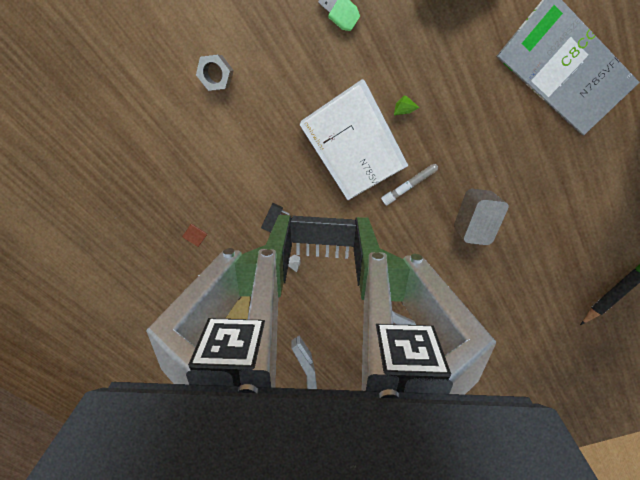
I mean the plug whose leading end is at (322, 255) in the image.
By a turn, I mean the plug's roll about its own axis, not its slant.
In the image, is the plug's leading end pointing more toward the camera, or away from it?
Away
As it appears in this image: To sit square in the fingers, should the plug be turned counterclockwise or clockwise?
Counterclockwise
